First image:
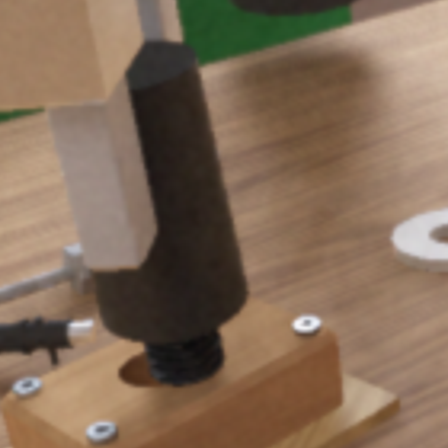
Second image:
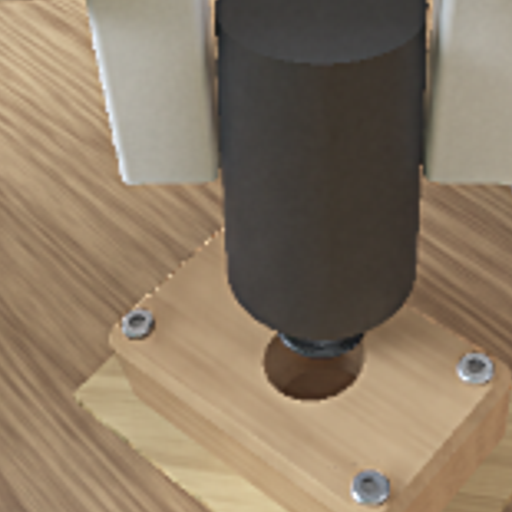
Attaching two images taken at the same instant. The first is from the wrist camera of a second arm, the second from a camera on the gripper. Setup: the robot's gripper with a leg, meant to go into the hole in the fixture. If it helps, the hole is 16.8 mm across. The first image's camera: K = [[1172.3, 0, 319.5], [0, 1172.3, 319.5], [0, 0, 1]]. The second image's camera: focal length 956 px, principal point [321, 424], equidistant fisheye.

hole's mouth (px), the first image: [158, 366]
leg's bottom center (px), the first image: [187, 365]
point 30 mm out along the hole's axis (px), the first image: [133, 231]
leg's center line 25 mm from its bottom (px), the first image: [165, 258]
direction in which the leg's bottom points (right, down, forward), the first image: [0.11, 0.84, 0.54]
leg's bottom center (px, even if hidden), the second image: [321, 322]
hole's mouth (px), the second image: [313, 358]
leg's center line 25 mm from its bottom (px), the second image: [321, 220]
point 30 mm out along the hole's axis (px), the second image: [290, 235]
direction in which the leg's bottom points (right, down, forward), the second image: [0.00, 0.51, 0.86]
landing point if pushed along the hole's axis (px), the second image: [322, 325]
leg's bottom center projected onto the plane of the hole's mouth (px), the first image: [188, 369]
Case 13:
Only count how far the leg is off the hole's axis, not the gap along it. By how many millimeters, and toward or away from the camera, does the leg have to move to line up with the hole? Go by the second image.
6.2 mm toward the camera.
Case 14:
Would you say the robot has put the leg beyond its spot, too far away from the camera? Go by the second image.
Yes
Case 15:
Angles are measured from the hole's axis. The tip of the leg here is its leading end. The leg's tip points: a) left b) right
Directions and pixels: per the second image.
a
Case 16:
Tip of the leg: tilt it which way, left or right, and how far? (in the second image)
6° to the right
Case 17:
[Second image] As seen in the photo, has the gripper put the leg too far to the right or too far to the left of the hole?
It has put it too far to the right.
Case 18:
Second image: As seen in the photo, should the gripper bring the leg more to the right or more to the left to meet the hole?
It should bring it more to the left.
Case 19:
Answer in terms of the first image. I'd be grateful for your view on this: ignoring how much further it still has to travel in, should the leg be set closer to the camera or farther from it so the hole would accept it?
farther
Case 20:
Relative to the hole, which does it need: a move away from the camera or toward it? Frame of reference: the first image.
away
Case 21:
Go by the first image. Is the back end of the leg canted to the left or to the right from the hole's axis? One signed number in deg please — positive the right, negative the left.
-2
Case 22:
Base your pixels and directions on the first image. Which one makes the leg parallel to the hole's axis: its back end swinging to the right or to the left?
right
